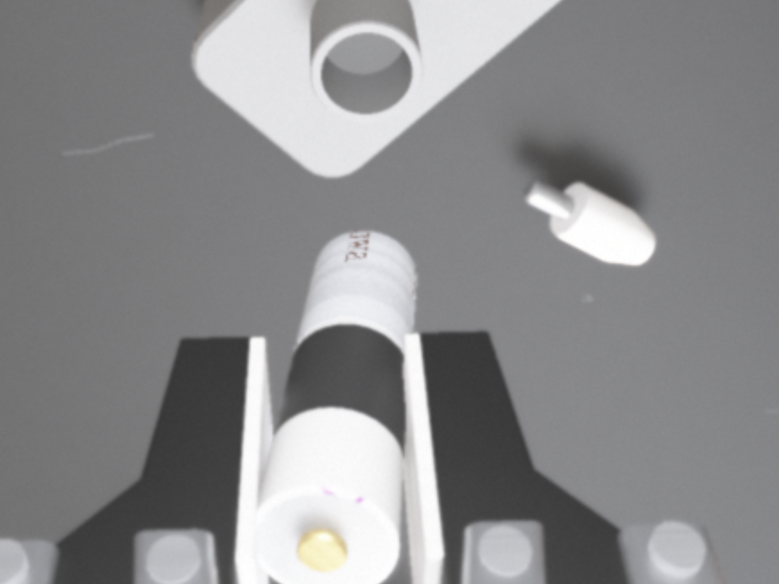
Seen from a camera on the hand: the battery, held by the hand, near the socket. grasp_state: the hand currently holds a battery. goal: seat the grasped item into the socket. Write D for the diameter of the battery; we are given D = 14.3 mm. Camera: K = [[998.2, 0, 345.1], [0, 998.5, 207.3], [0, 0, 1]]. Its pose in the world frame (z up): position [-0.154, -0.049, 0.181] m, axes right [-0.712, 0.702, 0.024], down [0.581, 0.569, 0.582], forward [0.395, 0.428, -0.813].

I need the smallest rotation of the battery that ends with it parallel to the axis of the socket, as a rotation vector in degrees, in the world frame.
[-11, 1, 0]

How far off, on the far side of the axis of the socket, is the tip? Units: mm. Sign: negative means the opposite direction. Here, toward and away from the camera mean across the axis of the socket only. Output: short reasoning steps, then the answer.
Tip at [365, 274], socket at [366, 74]
Gap along the axis ≈ 34.1 mm
Pushed straight in, it lands at [357, 145]
Its miss has a component of 69.6 px to the far side
Scale that way ≈ 5.31 px/mm
Offset = 69.6 / 5.31 = 13.1 mm
So: 13.1

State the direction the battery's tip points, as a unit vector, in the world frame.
[0.01, 0.19, -0.98]

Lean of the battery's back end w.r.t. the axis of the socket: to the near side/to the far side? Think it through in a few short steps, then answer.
If it were straight, the battery would be seen about 40° from end-on
It's seen about 31° from end-on
Its back end leans 40 - 31 = 9° to the near side, so its tip points to the far side
So: Near side

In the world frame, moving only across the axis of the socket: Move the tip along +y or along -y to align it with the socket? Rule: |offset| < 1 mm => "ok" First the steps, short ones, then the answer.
Move right ≈ 2.4 mm, along [-0.76, 0.65, 0.00]
Move to the far side ≈ -13.1 mm, along [0.65, 0.76, 0.00]
y: 2.4 × 0.65 + -13.1 × 0.76 = -8.4 mm
So: -y

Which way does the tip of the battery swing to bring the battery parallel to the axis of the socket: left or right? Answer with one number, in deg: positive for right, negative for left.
-6

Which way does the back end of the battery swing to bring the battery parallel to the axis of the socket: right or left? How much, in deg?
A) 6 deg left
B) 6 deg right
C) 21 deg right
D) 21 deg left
B

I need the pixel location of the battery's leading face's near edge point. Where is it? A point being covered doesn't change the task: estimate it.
[362, 229]

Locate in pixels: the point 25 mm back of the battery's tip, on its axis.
[348, 384]

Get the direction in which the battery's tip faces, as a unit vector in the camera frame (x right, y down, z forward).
[0.10, -0.46, 0.88]
